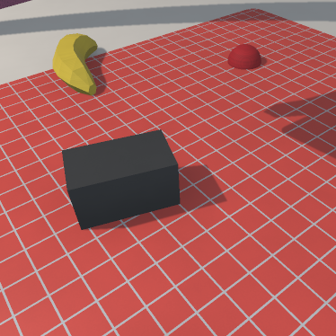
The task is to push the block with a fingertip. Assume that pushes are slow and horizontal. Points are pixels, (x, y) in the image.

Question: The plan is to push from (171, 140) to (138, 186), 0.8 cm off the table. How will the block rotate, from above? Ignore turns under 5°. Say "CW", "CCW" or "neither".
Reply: CW

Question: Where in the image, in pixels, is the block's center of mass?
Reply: (122, 177)

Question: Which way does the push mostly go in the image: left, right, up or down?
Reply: down
